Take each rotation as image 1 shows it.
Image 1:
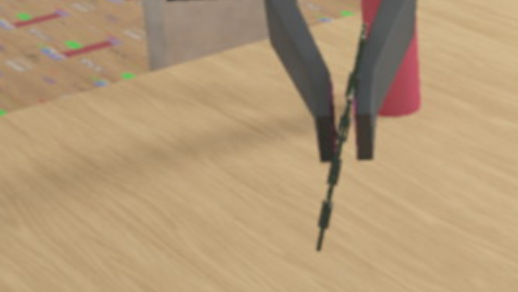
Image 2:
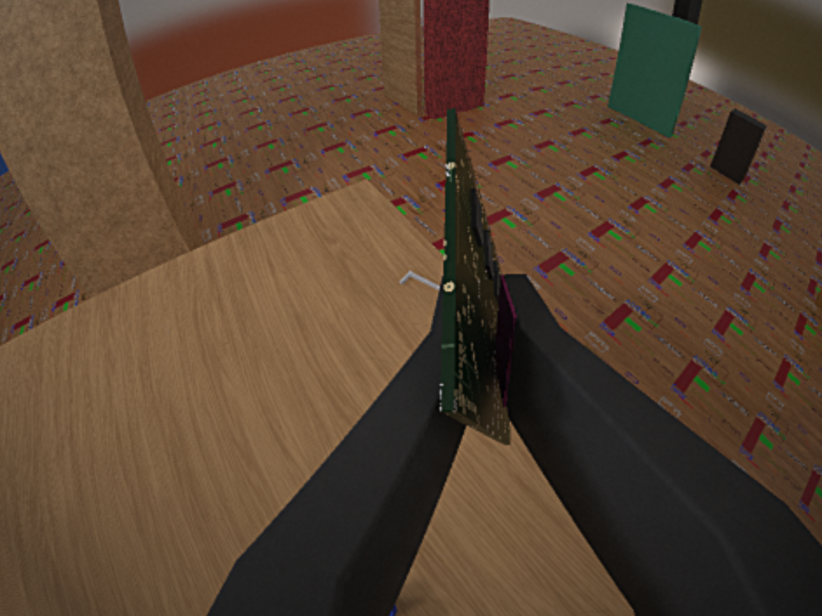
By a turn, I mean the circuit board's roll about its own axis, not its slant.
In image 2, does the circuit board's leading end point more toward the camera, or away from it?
away

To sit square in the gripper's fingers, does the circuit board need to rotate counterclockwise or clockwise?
counterclockwise
